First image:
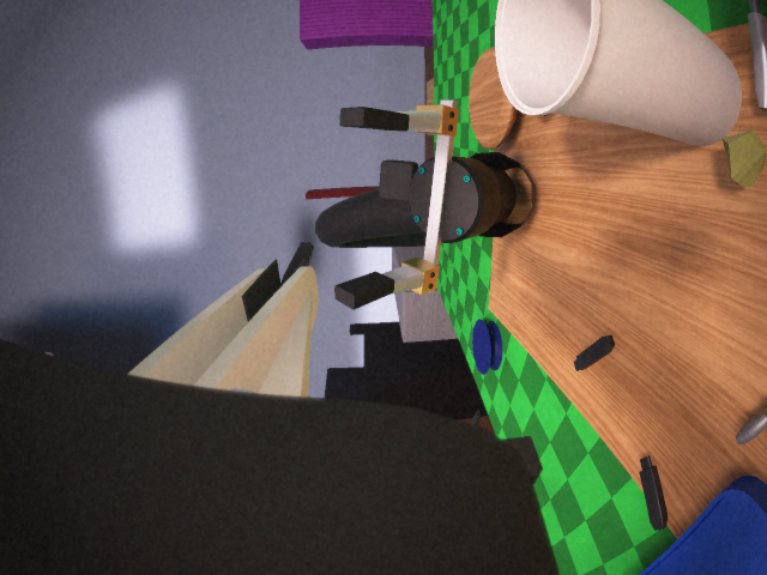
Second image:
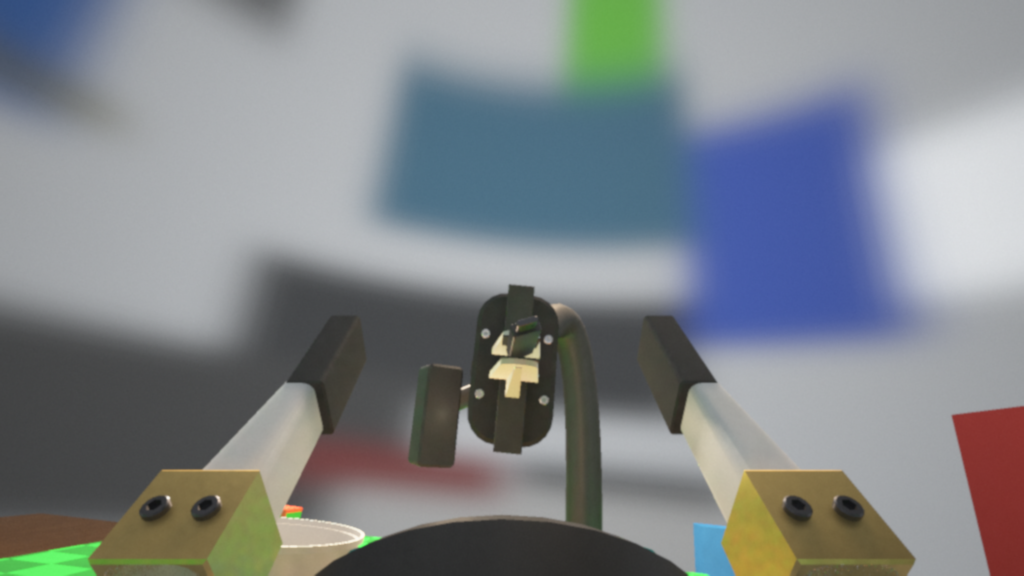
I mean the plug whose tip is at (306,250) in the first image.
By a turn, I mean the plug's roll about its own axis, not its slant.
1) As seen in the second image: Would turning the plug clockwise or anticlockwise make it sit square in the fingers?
clockwise

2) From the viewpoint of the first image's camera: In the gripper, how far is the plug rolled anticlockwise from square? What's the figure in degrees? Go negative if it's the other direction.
-22
